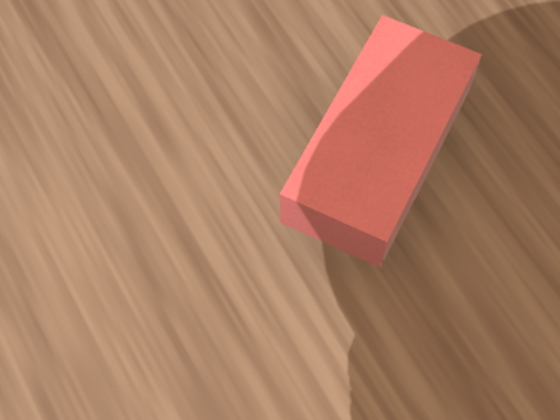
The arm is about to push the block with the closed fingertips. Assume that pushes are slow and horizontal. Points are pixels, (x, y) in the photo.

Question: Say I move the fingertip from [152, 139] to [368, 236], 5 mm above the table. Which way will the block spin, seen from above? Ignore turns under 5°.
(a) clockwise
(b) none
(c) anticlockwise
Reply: c
